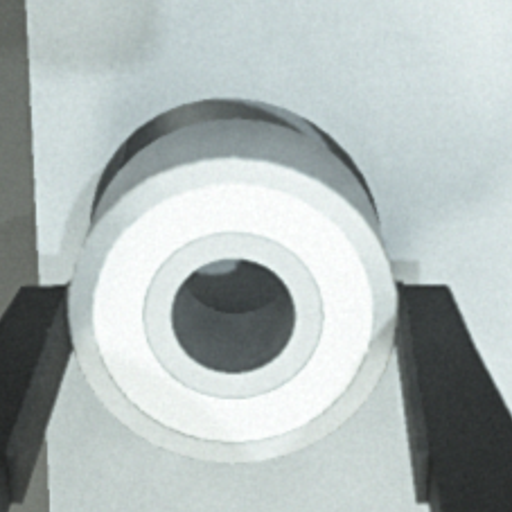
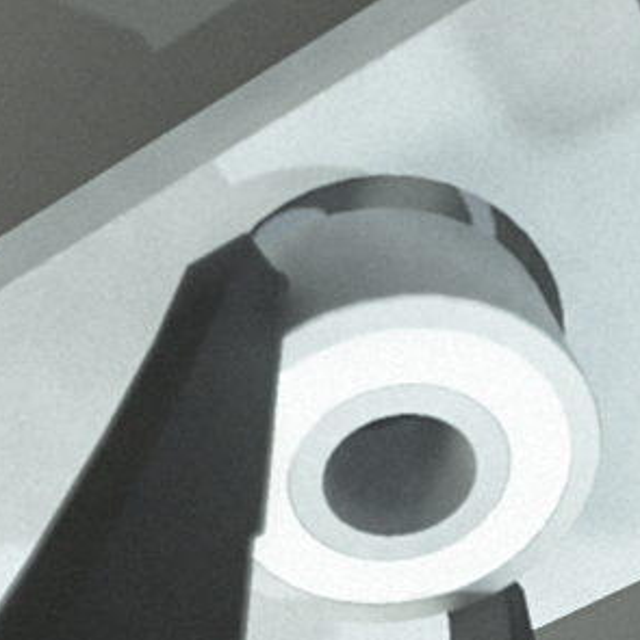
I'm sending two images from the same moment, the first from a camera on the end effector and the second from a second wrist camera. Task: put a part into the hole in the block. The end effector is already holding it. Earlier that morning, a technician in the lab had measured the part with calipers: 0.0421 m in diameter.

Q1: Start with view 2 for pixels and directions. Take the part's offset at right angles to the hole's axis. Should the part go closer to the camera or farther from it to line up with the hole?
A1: Closer

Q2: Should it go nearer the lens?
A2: Yes

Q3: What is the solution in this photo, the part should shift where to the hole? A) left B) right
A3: B

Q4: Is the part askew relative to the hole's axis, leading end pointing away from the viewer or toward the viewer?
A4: toward
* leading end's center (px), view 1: (235, 261)
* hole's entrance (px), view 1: (233, 239)
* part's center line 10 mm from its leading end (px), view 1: (234, 289)
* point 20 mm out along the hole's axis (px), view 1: (211, 298)
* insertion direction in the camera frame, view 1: [0.11, -0.28, 0.95]
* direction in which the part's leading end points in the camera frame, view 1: [-0.02, -0.25, 0.97]
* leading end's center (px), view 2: (373, 374)
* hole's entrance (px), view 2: (383, 348)
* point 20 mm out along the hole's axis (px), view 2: (395, 438)
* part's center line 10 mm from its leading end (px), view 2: (386, 425)
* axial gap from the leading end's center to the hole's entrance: 3.3 mm
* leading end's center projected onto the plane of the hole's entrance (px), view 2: (371, 361)
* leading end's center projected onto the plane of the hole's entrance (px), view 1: (238, 252)

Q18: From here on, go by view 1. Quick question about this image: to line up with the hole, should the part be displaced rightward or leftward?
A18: It should be displaced leftward.

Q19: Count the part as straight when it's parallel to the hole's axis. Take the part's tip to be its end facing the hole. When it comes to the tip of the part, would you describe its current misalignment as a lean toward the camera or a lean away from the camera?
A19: Away

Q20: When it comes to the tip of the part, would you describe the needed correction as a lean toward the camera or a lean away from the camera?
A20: Toward
